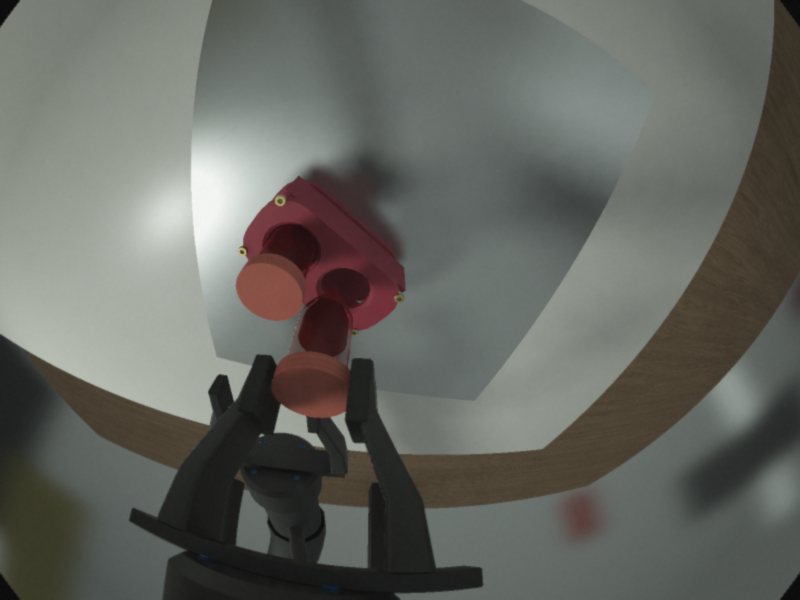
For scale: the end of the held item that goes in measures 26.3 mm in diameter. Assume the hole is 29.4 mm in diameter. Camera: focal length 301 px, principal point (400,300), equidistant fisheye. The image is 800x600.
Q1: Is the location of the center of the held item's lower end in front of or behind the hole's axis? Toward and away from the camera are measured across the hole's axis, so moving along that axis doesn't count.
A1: In front

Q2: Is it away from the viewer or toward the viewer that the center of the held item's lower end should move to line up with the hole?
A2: Away

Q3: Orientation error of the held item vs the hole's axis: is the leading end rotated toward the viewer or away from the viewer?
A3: Away

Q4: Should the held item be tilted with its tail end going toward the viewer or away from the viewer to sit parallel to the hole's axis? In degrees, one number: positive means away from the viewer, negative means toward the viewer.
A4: +4
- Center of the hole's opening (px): (344,291)
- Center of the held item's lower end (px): (332,292)
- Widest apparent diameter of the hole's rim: 51 px
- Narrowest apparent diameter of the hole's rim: 40 px
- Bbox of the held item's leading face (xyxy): [326, 287, 338, 297]
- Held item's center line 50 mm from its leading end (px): (318,360)
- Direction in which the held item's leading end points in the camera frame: [-0.05, -0.58, 0.81]
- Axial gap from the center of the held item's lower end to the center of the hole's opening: 7.1 mm
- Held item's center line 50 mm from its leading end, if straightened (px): (316,364)
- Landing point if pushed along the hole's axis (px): (334,285)
